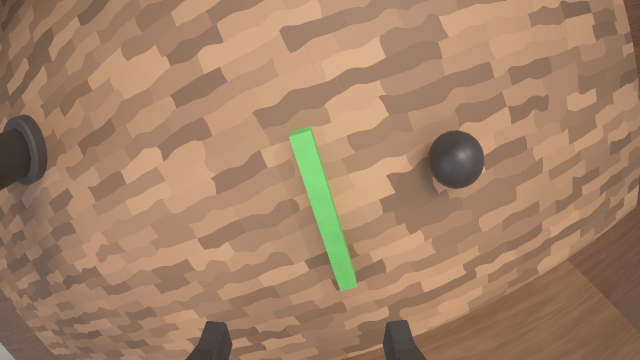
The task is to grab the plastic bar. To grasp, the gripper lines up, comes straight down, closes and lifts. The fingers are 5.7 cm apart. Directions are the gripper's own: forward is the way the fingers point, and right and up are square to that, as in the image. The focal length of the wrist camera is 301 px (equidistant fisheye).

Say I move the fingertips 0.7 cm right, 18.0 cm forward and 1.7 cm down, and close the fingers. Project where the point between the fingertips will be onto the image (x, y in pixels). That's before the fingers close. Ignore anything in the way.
[319, 191]

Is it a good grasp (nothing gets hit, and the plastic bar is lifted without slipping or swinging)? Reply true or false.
true
